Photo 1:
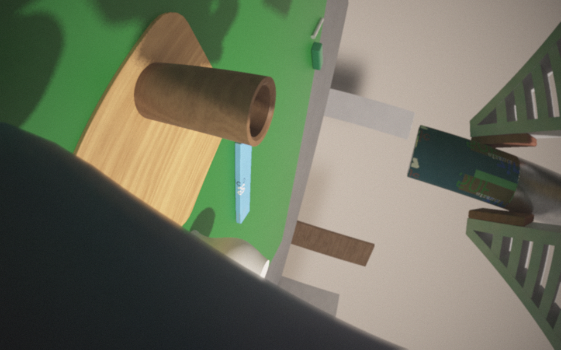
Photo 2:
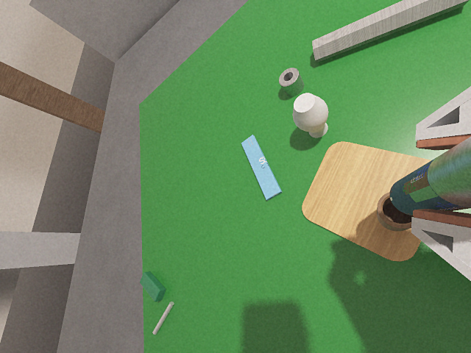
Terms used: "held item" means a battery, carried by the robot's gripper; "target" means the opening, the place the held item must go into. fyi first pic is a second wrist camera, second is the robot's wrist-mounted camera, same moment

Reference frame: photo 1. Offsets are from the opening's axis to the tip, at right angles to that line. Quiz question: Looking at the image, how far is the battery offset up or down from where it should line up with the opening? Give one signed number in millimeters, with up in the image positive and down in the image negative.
+0.6 mm
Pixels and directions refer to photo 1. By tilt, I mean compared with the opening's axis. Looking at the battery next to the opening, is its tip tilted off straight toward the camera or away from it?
Its tip is tilted off away from the camera.
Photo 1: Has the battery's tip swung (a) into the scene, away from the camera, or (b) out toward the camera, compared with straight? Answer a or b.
a
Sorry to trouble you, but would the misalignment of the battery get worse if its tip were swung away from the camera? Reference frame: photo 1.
Yes
